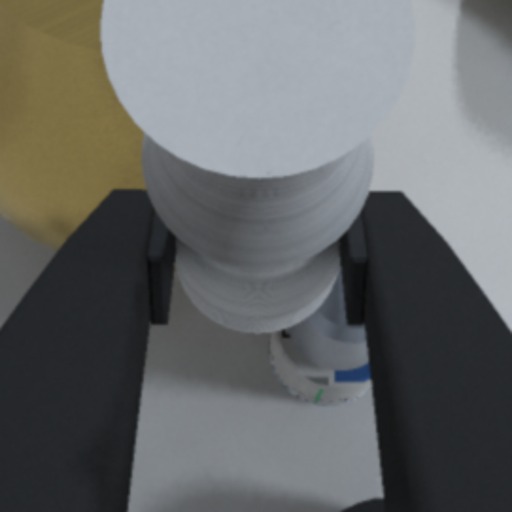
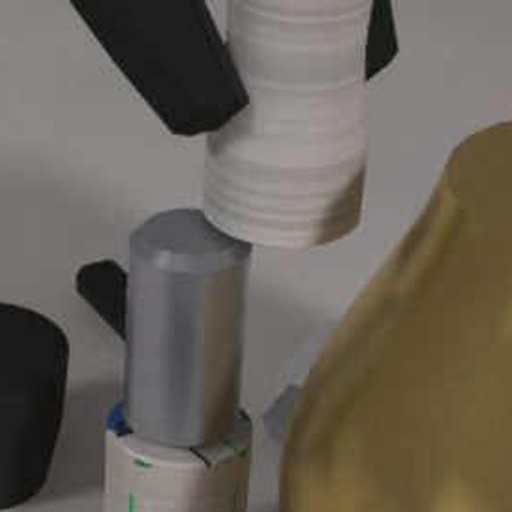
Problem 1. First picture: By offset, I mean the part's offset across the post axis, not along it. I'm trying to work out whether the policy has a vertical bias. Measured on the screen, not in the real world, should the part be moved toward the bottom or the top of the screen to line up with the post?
Bottom
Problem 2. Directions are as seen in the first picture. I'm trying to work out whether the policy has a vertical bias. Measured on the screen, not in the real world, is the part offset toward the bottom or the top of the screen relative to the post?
Top
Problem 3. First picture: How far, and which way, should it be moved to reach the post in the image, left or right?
15 mm right
